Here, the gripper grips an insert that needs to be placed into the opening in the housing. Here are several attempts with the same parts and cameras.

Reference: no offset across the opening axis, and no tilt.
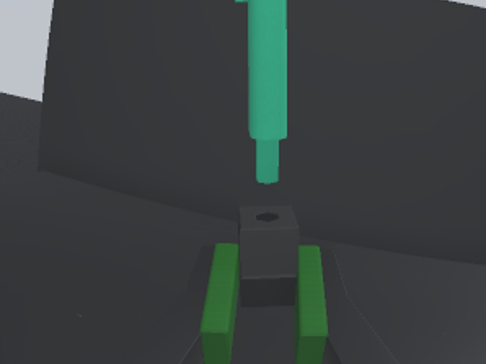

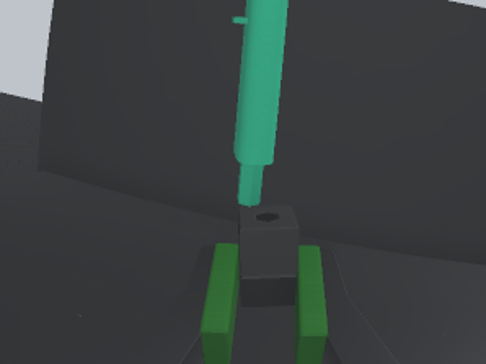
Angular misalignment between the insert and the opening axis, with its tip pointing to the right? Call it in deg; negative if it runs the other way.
-6

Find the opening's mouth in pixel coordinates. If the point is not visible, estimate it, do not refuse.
(266, 216)

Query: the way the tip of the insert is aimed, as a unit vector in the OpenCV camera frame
[-0.08, 0.99, 0.14]

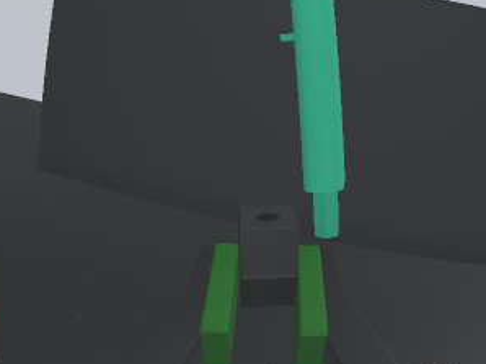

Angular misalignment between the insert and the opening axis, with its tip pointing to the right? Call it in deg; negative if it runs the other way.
4

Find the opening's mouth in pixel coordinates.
(266, 216)

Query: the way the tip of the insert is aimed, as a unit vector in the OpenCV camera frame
[0.08, 1.00, 0.06]

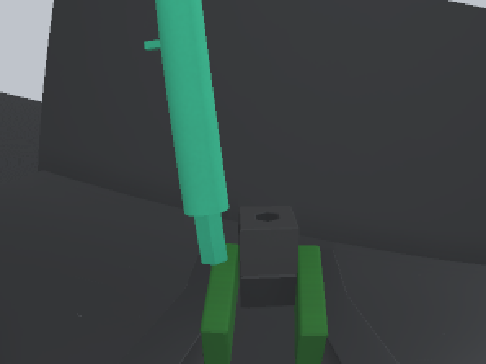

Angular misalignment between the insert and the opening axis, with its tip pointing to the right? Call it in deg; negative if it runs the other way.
7

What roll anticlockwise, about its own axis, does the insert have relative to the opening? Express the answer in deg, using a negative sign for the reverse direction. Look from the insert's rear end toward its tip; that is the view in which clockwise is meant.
5

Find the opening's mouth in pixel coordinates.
(266, 216)

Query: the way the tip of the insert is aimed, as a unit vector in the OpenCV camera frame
[0.13, 0.99, 0.05]

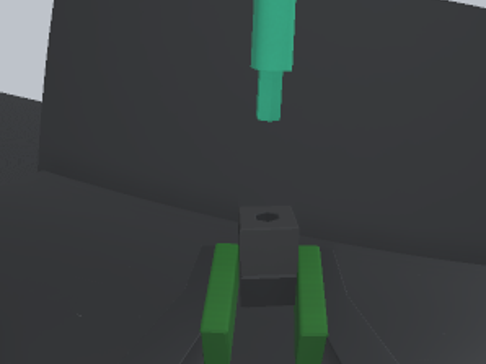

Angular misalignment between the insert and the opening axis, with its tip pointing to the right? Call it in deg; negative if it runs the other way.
-3

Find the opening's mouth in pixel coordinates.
(266, 216)

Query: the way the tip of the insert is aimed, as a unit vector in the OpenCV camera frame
[-0.05, 0.99, 0.13]

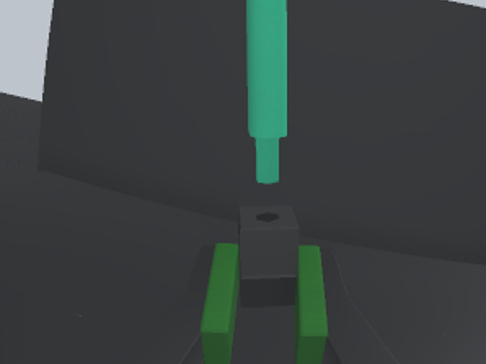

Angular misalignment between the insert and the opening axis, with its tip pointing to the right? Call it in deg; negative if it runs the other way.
0

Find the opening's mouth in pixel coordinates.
(266, 216)

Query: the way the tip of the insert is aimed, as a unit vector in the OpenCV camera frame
[0.02, 0.99, 0.13]

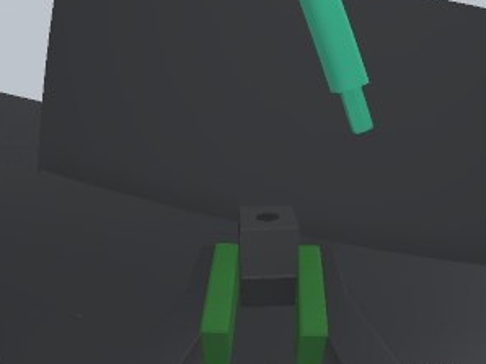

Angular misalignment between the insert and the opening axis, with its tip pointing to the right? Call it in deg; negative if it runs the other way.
19

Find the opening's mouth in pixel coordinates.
(266, 216)

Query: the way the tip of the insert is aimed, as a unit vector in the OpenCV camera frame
[0.33, 0.94, 0.04]

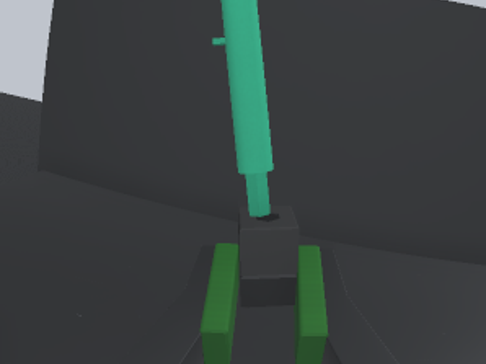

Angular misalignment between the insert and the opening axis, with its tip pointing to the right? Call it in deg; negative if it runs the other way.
5

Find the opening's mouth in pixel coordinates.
(266, 216)

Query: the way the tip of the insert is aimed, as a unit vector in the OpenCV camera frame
[0.10, 1.00, 0.01]
